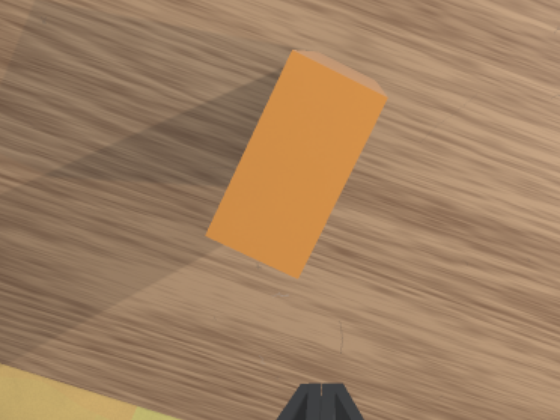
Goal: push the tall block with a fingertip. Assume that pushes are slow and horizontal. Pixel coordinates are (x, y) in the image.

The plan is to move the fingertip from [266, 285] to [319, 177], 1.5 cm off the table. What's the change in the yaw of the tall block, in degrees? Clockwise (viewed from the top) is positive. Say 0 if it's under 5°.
-11

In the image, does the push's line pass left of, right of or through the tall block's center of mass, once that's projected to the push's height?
Right of it

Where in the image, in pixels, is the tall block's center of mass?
[310, 139]

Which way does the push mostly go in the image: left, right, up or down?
up
